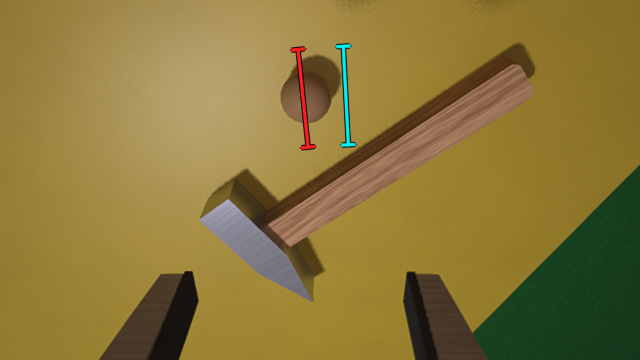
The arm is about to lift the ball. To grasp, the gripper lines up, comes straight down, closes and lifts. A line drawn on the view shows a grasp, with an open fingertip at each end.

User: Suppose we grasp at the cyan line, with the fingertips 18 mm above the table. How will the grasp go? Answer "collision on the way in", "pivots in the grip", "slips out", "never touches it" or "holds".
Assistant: never touches it

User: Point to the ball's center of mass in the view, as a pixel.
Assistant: [306, 97]
